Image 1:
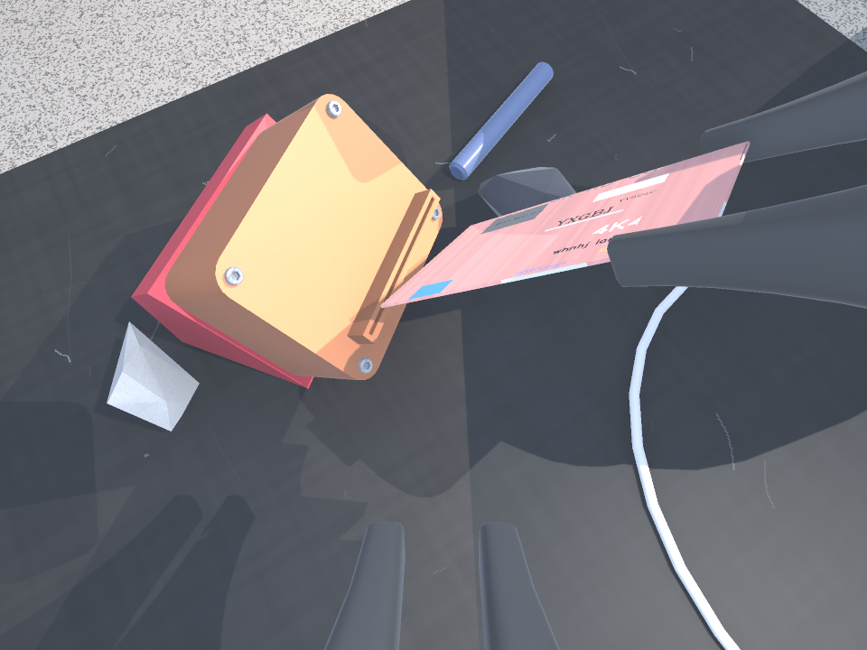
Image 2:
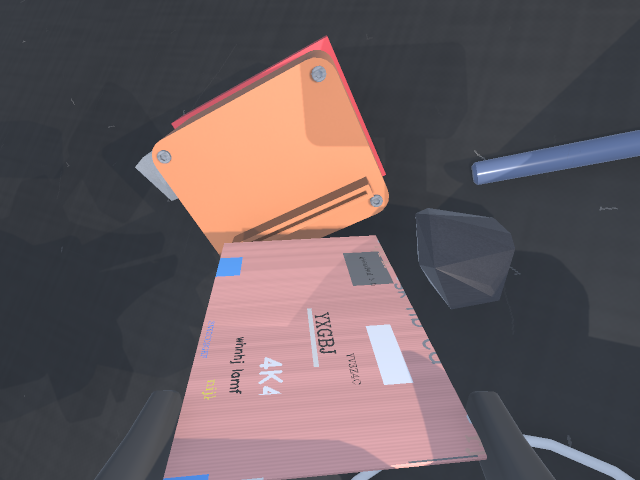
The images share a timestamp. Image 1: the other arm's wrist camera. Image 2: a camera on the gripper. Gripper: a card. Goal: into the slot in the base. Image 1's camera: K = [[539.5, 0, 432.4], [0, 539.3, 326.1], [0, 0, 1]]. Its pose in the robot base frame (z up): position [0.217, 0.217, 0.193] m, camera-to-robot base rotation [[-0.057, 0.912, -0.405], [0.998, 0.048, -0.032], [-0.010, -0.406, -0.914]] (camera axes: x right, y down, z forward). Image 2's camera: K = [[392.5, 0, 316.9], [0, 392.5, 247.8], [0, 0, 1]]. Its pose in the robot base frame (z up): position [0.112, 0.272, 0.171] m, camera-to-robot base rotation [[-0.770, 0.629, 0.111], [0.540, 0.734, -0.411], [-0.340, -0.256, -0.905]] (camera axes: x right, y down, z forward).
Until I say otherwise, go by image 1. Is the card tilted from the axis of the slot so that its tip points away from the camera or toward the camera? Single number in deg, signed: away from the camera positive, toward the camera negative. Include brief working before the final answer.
If it were straight, the card would be seen about 45° from end-on
It's seen about 49° from end-on
Its rear end leans 49 - 45 = 4° away from the camera, so its tip points toward the camera
Answer: -4
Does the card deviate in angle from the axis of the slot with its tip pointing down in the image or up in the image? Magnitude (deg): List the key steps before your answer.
Tip at (430, 262)
50 mm back along its center line: (576, 224)
If it were straight, that would be at (571, 240)
The difference has a component of 15.4 px up in the image
At about 4.03 px/mm, that's 15.4 / 4.03 = 3.8 mm
Its rear end leans asin(3.8 / 50) = 4° that way, so its tip points down in the image
Answer: down, 4 deg
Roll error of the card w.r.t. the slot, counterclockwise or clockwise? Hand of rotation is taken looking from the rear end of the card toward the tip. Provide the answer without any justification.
clockwise
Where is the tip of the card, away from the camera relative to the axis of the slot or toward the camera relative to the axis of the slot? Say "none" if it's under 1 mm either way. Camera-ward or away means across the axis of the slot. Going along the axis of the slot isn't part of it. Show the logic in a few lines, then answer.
Image 1: tip at (430, 262), slot at (404, 262)
Image 2: tip at (301, 240), slot at (299, 222)
Let g be the gap along the axis, d the offset away from image 1's camera, and s the offset downward in image 1
s ≈ 1.5 mm
In image 1 it looks 8.1 mm out along the axis: 0.67 g + 0.74 d = 8.1
In image 2 it looks 1.2 mm across the axis (right is positive): 0.97 d - 0.25 s = 1.2
Solving: g = 10.3 mm, d = 1.6 mm
Answer: away
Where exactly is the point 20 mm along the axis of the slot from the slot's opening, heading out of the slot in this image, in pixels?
(448, 254)
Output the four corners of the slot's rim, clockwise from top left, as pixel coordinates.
(431, 199), (433, 201), (374, 332), (371, 330)
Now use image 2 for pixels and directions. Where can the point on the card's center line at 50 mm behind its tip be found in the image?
(312, 331)
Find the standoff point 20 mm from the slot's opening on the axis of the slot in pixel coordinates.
(296, 249)
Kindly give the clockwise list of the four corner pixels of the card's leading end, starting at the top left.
(228, 242), (371, 235), (371, 237), (228, 245)
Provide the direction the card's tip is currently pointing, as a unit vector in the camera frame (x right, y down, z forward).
[-0.09, -0.46, 0.88]
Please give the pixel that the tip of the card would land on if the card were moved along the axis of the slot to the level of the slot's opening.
(302, 227)
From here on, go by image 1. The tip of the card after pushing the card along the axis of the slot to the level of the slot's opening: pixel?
(408, 266)
